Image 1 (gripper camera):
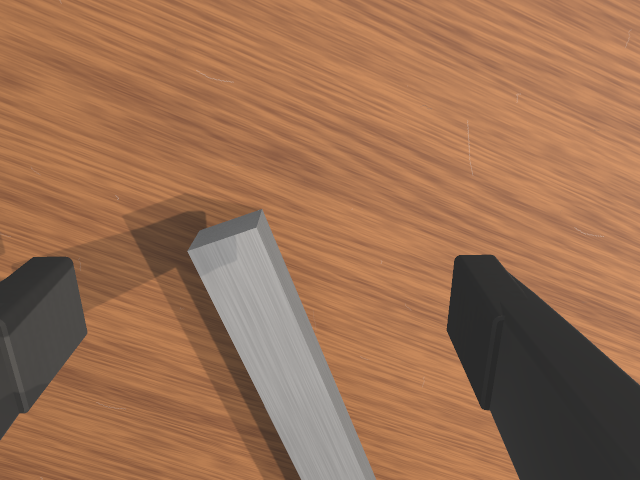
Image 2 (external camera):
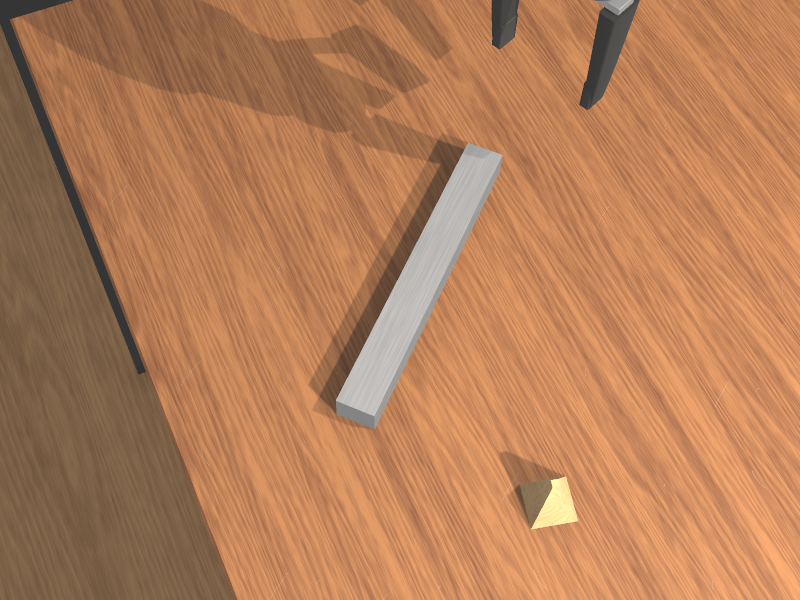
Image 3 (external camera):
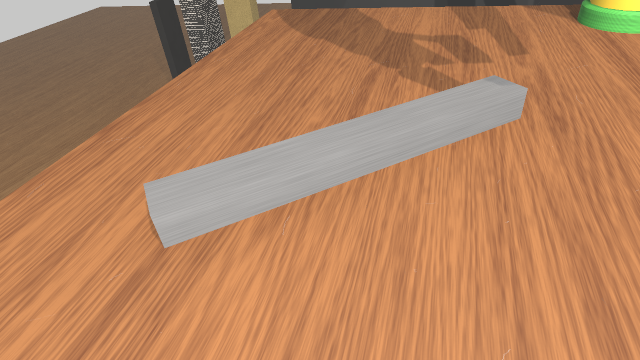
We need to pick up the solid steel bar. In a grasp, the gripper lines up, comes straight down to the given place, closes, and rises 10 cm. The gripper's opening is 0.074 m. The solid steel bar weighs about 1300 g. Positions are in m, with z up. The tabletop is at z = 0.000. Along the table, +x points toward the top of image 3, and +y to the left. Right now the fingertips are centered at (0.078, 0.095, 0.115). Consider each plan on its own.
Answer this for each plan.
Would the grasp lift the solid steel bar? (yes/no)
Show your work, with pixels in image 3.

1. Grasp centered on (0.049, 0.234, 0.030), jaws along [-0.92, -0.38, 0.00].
Open fingertips: (332, 94) and (390, 145)
Their height above the table: 0.030 m
Way in: clear.
Between the pads: nothing. They close 0.008 m short of it.
Answer: no

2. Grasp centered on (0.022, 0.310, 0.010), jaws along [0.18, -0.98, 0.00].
Open fingertips: (167, 190) and (295, 168)
Their height above the table: 0.010 m
Way in: a finger hits the solid steel bar at (296, 159).
Answer: no
